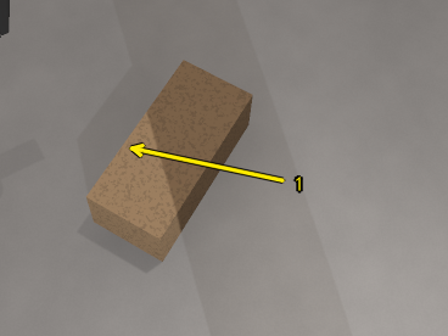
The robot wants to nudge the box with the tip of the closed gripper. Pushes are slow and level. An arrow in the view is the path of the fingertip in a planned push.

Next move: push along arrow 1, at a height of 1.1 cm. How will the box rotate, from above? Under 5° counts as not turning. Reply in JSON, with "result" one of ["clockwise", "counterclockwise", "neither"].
{"result": "counterclockwise"}
